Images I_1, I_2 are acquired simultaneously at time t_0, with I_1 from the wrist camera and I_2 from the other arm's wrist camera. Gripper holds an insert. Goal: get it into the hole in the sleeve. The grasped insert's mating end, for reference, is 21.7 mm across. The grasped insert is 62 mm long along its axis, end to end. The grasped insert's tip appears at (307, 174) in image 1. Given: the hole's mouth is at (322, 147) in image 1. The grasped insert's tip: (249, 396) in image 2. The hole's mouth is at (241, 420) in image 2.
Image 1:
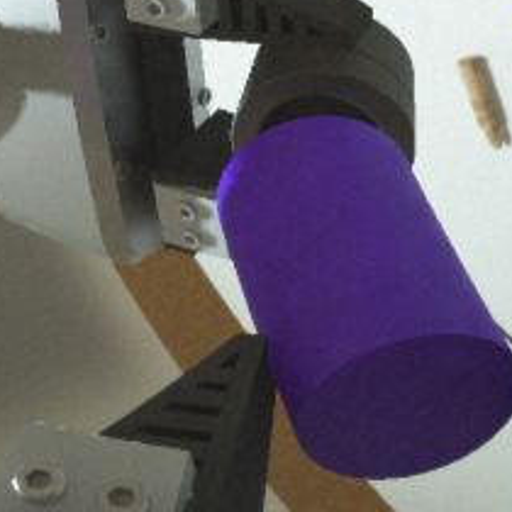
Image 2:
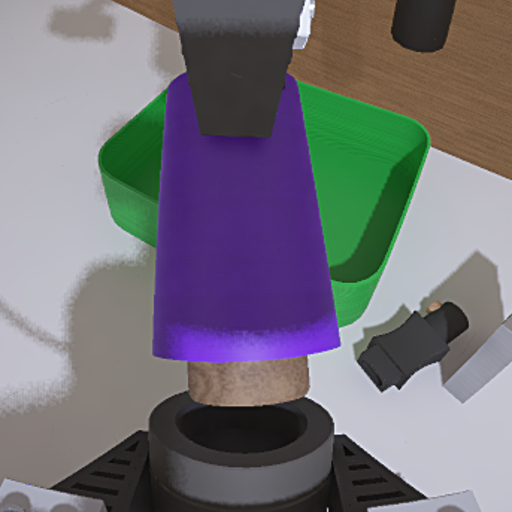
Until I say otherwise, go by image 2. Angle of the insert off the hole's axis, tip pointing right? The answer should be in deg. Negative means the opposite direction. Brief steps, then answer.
Tip at (249, 396)
50 mm back along its center line: (235, 146)
If it were straight, that would be at (256, 131)
The difference has a component of 22.3 px left
At about 5.33 px/mm, that's 22.3 / 5.33 = 4.2 mm
Its tail end leans asin(4.2 / 50) = 5° that way, so its tip points right
Answer: 5
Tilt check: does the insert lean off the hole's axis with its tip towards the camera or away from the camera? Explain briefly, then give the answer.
If it were straight, the insert would be seen about 62° from end-on
It's seen about 80° from end-on
Its tail end leans 80 - 62 = 18° away from the camera, so its tip points towards the camera
Answer: towards
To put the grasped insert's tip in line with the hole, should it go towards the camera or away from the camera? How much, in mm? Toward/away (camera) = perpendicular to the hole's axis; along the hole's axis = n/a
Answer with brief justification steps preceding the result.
Image 2: tip at (249, 396), hole at (241, 420)
Image 1: tip at (307, 174), hole at (322, 147)
Let g be the gap along the axis, d the offset away from image 2's camera, and s the offset to the right in image 2
s ≈ 1.4 mm
In image 2 it looks 4.9 mm out along the axis: 0.86 g + 0.51 d = 4.9
In image 1 it looks -1.9 mm across the axis (right is positive): 0.98 d + 0.2 s = -1.9
Solving: g = 7.0 mm, d = -2.2 mm
Answer: 2.2 mm away
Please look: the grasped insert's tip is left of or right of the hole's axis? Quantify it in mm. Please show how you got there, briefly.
Tip at (249, 396), hole at (241, 420)
Gap along the axis ≈ 7.0 mm
Pushed straight in, it lands at (249, 426)
Its miss has a component of 7.6 px right
Scale that way ≈ 5.45 px/mm
Offset = 7.6 / 5.45 = 1.4 mm
Answer: 1.4 mm right
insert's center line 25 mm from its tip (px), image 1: (339, 252)
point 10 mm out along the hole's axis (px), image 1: (317, 178)
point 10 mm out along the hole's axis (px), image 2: (242, 377)
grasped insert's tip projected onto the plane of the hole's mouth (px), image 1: (310, 153)
